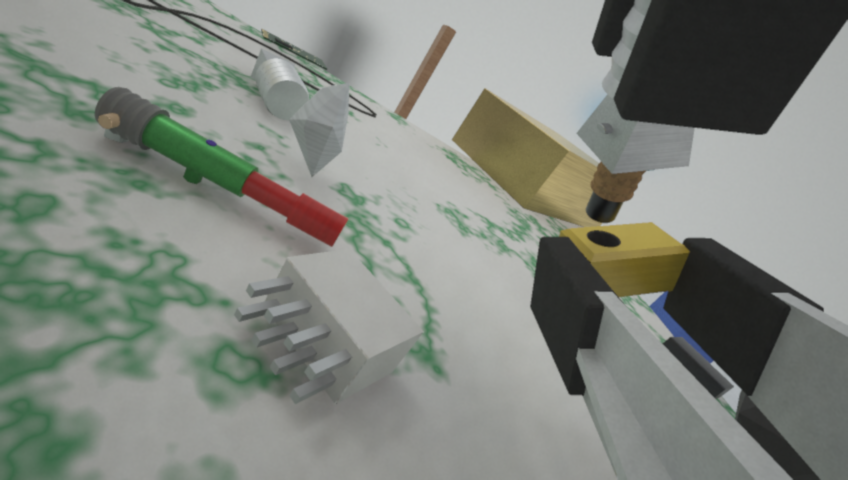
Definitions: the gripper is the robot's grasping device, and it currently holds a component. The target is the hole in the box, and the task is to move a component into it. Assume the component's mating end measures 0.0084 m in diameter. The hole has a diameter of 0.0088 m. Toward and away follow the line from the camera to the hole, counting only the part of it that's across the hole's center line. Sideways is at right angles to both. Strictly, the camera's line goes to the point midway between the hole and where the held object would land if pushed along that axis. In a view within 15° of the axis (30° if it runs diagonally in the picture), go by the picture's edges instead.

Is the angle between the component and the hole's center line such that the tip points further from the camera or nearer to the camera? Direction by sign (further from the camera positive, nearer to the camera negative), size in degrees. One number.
11
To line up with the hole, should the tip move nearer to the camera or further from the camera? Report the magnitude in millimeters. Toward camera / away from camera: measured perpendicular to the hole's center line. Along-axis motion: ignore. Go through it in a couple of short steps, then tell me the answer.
Tip at (600,213), hole at (603,238)
Gap along the axis ≈ 8.7 mm
Pushed straight in, it lands at (592,240)
Its miss has a component of 4.6 px nearer to the camera
Scale that way ≈ 1.61 px/mm
Offset = 4.6 / 1.61 = 2.9 mm
Answer: further, 2.9 mm
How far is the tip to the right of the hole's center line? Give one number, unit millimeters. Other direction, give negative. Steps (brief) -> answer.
Tip at (600,213), hole at (603,238)
Gap along the axis ≈ 8.7 mm
Pushed straight in, it lands at (592,240)
Its miss has a component of 10.5 px to the left
Scale that way ≈ 3.68 px/mm
Offset = 10.5 / 3.68 = 2.9 mm
Answer: -2.9
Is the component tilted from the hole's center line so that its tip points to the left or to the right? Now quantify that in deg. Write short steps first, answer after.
Tip at (600,213)
20 mm back along its center line: (628,152)
If it were straight, that would be at (621,144)
The difference has a component of 8.9 px to the right
At about 4.33 px/mm, that's 8.9 / 4.33 = 2.1 mm
Its back end leans asin(2.1 / 20) = 6° that way, so its tip points to the left
Answer: left, 6°
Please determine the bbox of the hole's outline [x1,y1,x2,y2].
[588, 230, 619, 246]
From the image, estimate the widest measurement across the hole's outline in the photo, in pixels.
32 px
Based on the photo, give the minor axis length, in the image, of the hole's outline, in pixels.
14 px
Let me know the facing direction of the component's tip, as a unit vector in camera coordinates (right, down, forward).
[-0.04, 0.71, 0.70]
